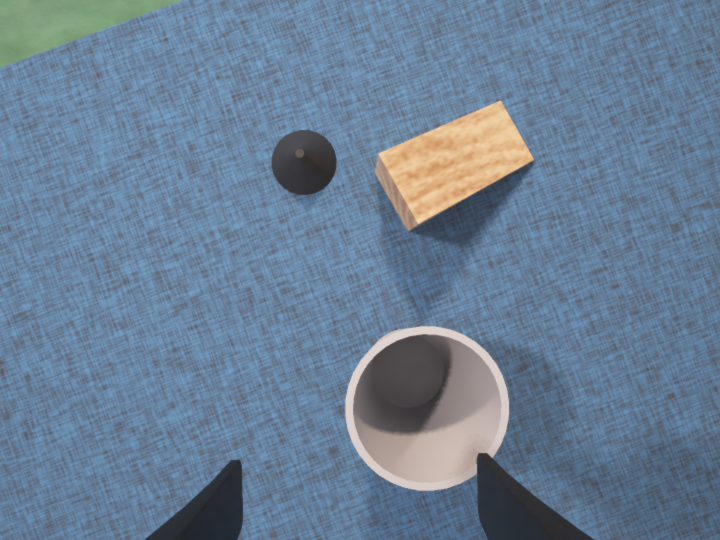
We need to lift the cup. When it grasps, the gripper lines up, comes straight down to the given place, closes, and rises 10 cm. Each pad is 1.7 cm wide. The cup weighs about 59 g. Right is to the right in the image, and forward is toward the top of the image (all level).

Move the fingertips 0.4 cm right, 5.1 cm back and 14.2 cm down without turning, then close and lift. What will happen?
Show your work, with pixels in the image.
Open fingertips: (310, 468) and (419, 465)
Their height above the table: 4.3 cm
Way in: a finger hits the cup at (436, 488).
Answer: A finger hits the cup on the way in.
